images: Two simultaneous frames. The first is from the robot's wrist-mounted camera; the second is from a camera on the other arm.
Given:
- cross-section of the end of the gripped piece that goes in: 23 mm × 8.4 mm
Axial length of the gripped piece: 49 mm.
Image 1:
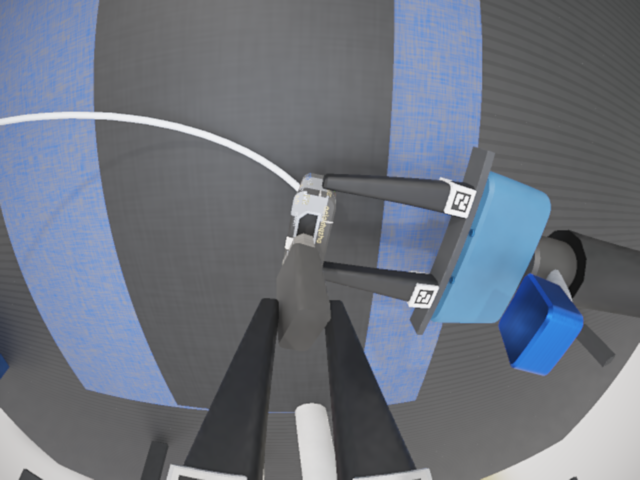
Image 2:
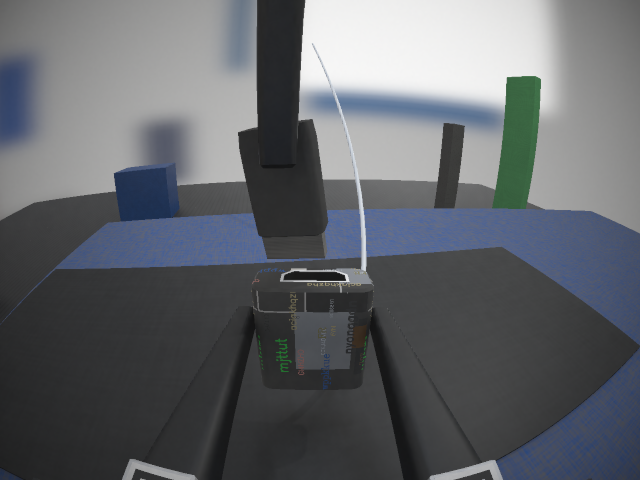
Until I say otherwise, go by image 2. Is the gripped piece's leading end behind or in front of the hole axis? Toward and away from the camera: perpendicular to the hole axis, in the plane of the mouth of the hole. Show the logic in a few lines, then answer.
Image 2: tip at (298, 253), hole at (314, 276)
Image 1: tip at (295, 252), hole at (305, 235)
Let g be the gap along the axis, d the offset away from image 2's camera, and s the offset to the right in image 2
s ≈ -6.5 mm
In image 2 it looks 8.7 mm out along the axis: 0.92 g + 0.4 d + 0.01 s = 8.7
In image 1 it looks -2.8 mm across the axis (right is positive): -1.0 d - 0.03 s = -2.8
Solving: g = 8.2 mm, d = 3.0 mm
=> Behind

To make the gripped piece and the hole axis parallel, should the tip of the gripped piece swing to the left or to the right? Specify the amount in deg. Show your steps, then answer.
Tip at (298, 253)
30 mm back along its center line: (284, 179)
If it were straight, that would be at (297, 175)
The difference has a component of 12.7 px to the left
At about 2.79 px/mm, that's 12.7 / 2.79 = 4.6 mm
Its rear end leans asin(4.6 / 30) = 9° that way, so its tip points to the right
=> Left, 9 degrees

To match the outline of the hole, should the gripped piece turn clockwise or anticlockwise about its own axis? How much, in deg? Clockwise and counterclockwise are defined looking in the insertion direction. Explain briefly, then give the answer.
Across its tip, its midline runs from (270, 253) to (327, 252)
Matched to the hole, that would run from (269, 257) to (327, 249)
So it's rolled about 13° clockwise
=> Anticlockwise, 13 degrees

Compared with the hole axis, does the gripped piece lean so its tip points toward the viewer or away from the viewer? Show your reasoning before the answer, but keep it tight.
If it were straight, the gripped piece would be seen about 71° from end-on
It's seen about 61° from end-on
Its rear end leans 71 - 61 = 10° toward the viewer, so its tip points away from the viewer
=> Away
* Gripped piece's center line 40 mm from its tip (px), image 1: (301, 313)
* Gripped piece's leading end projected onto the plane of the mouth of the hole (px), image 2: (298, 272)
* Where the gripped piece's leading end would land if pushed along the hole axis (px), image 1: (297, 245)
